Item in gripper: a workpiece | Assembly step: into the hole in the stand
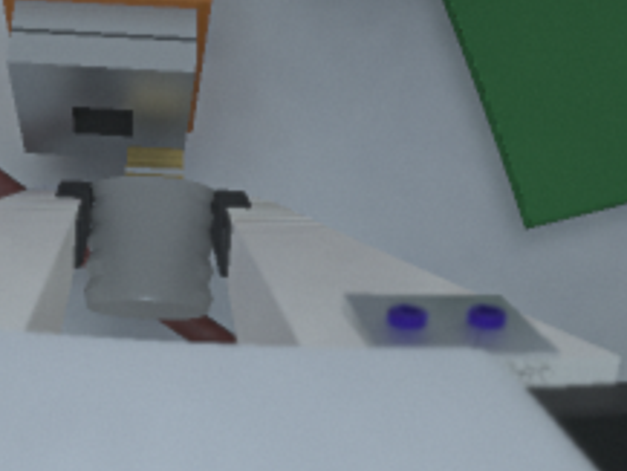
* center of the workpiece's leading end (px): (154, 158)
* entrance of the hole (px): (103, 122)
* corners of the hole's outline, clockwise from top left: (71, 106), (133, 110), (132, 137), (74, 133)
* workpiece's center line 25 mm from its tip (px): (148, 292)
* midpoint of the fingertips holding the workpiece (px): (152, 208)
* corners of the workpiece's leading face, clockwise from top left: (128, 146), (182, 148), (178, 169), (127, 166)
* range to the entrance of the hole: 16.8 cm
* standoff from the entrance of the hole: 3.7 mm
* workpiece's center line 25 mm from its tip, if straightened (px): (146, 291)
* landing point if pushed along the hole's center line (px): (155, 139)
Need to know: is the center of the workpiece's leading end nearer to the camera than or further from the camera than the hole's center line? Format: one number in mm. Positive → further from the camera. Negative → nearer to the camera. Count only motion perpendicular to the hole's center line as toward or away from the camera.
5.6
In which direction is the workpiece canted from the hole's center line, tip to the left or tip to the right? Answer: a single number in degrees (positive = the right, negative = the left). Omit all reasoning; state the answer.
-1
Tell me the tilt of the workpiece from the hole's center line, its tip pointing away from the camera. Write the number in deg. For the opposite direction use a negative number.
-1
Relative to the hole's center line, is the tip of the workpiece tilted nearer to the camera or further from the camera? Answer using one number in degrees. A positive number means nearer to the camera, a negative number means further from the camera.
1
